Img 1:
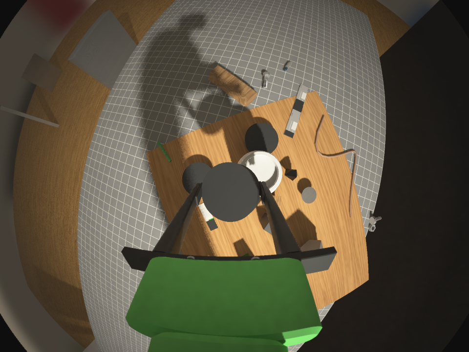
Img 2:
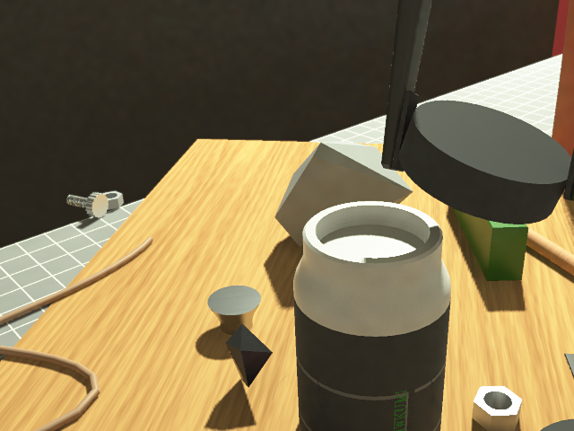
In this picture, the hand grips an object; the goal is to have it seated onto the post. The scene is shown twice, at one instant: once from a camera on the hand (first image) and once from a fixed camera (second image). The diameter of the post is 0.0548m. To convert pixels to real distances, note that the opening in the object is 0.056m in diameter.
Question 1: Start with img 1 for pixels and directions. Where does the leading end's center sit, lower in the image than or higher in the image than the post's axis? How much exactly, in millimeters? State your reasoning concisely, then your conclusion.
Leading end at (233, 191), post at (260, 172)
Gap along the axis ≈ 20.4 mm
Pushed straight on, it lands at (233, 190)
Its miss has a component of 17.4 px down in the image
Scale that way ≈ 0.82 px/mm
Offset = 17.4 / 0.82 = 21.2 mm
Answer: 21.2 mm lower
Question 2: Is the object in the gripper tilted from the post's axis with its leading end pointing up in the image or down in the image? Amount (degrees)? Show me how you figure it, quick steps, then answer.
Leading end at (233, 191)
10 mm back along its center line: (230, 191)
If it were straight, that would be at (232, 191)
The difference has a component of 0.2 px down in the image
At about 0.96 px/mm, that's 0.2 / 0.96 = 0.2 mm
Its tail end leans asin(0.2 / 10) = 1° that way, so its leading end points up in the image
Answer: 1° up
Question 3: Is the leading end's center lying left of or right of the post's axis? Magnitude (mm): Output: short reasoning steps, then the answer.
Leading end at (233, 191), post at (260, 172)
Gap along the axis ≈ 20.4 mm
Pushed straight on, it lands at (233, 190)
Its miss has a component of 27.1 px left
Scale that way ≈ 0.82 px/mm
Offset = 27.1 / 0.82 = 33.0 mm
Answer: 33.0 mm left
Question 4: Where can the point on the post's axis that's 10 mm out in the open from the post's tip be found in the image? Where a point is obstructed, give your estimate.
(261, 172)
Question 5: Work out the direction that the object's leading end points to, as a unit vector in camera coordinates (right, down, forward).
[0.32, 0.00, 0.95]
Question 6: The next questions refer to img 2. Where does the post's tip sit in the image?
(371, 229)
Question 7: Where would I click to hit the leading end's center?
(475, 177)
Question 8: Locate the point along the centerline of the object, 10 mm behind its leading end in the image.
(485, 154)
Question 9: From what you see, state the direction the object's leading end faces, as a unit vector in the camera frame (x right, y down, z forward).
[-0.22, 0.81, 0.55]
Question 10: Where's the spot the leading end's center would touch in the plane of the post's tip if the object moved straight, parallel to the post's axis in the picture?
(471, 225)
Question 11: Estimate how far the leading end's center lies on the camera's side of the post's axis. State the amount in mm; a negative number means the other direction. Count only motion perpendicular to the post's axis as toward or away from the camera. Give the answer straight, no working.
-8.3
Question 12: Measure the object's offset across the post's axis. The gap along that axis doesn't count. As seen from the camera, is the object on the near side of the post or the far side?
far
